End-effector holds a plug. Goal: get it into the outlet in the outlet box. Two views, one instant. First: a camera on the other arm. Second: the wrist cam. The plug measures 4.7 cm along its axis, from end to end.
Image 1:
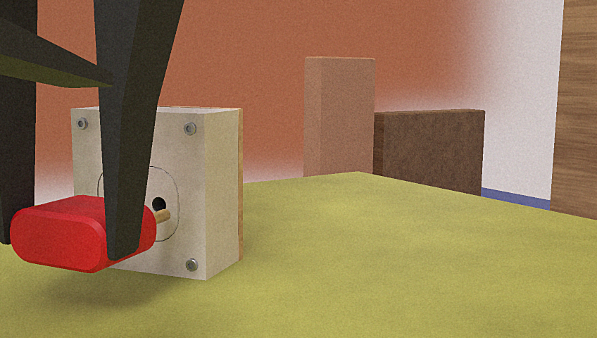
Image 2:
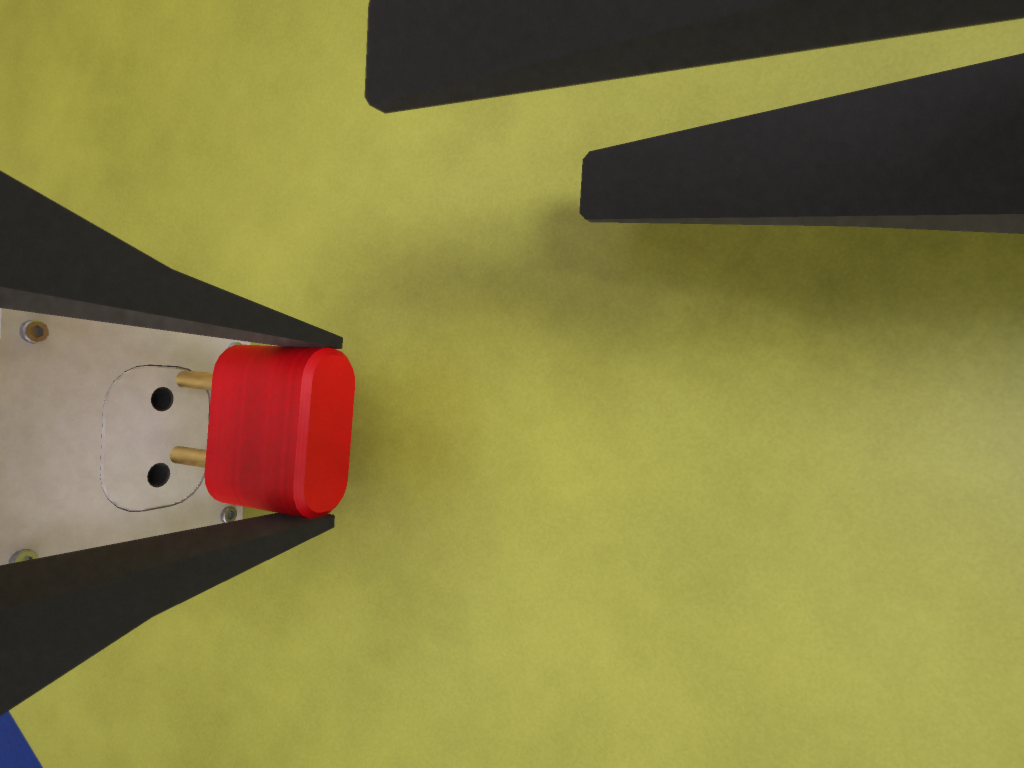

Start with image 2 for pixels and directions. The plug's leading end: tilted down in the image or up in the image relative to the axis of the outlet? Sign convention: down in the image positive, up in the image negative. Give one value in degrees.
-1
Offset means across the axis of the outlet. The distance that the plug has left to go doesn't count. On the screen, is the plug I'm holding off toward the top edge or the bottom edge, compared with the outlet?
top
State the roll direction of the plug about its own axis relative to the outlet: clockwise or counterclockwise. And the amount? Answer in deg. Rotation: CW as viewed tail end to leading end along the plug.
clockwise, 1°
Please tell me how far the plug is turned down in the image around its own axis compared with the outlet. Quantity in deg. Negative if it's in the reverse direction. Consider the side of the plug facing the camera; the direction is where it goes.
-1
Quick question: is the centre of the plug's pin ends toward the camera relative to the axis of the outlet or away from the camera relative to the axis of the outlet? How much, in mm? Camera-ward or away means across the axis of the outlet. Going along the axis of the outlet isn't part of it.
away, 1.5 mm
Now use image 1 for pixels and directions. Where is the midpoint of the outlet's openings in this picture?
(137, 202)
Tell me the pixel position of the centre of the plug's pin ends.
(144, 211)
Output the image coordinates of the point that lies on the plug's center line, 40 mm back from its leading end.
(70, 236)
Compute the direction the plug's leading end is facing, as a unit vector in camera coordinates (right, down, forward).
[0.36, -0.13, 0.93]
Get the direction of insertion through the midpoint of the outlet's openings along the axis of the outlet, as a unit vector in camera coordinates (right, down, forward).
[0.34, -0.13, 0.93]
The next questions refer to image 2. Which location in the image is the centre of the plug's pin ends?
(179, 416)
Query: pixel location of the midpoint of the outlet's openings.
(160, 437)
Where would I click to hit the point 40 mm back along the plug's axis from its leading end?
(304, 430)
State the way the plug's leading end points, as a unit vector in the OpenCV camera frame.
[-0.92, -0.06, 0.38]
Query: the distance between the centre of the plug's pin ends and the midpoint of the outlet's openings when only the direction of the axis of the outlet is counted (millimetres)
3.4 mm
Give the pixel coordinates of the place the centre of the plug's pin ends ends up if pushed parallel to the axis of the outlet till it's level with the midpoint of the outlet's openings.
(169, 416)
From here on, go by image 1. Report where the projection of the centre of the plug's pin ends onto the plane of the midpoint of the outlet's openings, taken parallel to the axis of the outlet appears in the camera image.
(149, 209)
